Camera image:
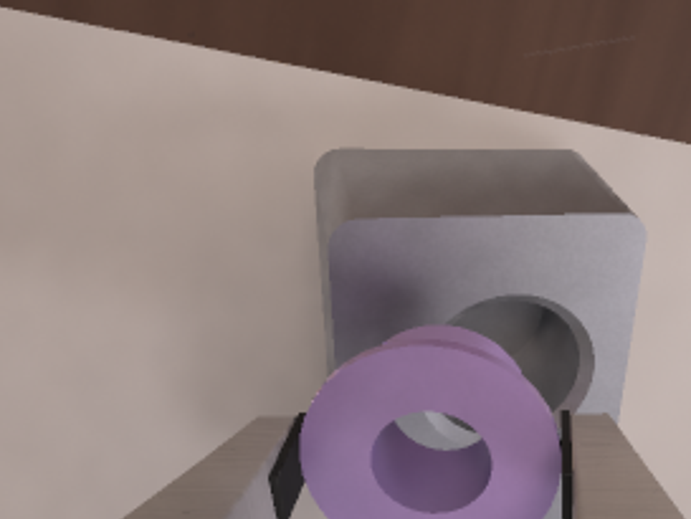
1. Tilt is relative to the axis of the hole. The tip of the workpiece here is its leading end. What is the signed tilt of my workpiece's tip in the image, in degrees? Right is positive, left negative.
14°
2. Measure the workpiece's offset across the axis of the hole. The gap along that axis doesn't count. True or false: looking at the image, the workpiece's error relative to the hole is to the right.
False
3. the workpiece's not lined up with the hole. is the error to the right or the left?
to the left
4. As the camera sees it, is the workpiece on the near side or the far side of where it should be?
the near side
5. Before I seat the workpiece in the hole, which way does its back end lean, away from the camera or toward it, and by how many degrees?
Toward the camera, by 9 degrees.
